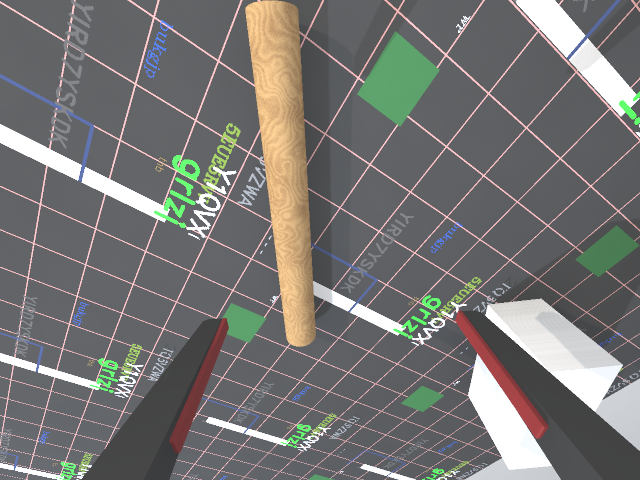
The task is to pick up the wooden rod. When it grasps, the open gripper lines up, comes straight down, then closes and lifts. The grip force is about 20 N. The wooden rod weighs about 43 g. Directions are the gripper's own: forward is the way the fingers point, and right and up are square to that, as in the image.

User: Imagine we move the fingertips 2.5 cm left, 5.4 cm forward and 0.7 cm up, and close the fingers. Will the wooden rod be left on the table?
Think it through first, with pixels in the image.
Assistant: Open fingertips: [210, 246] and [369, 242]
Their height above the table: 2.0 cm
Way in: clear.
The fingers overlap it by 0.2 cm from their tips.
They meet a corner or a slope.
That's too steep for friction to hold.
Answer: Yes

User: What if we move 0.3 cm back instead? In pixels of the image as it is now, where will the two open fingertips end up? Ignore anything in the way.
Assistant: [225, 329] and [460, 321]

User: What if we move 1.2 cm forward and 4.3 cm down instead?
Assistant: [249, 368] and [426, 361]

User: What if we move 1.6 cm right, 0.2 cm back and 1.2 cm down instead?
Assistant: [271, 346] and [490, 339]

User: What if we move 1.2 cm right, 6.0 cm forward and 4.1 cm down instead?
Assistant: [281, 302] and [415, 298]

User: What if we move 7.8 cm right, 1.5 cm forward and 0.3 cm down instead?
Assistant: [409, 299] and [604, 293]

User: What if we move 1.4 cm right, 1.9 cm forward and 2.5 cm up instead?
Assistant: [264, 244] and [478, 239]

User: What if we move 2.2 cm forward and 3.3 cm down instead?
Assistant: [251, 338] and [421, 333]
